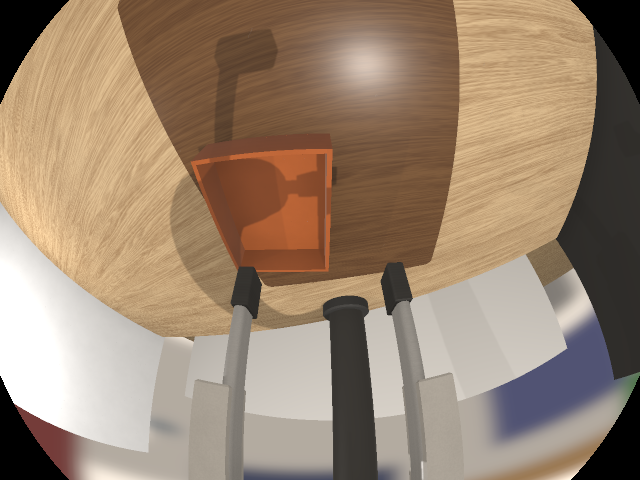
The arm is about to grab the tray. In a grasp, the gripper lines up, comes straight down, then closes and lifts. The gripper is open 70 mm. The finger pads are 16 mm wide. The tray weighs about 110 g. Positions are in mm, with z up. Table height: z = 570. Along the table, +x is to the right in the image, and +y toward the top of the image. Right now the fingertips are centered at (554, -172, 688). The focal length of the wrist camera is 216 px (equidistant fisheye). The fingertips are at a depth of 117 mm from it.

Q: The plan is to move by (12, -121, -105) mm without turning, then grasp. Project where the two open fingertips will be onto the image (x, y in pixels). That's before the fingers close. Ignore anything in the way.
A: (300, 258) and (354, 257)

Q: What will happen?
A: A finger hits the tray on the way in.
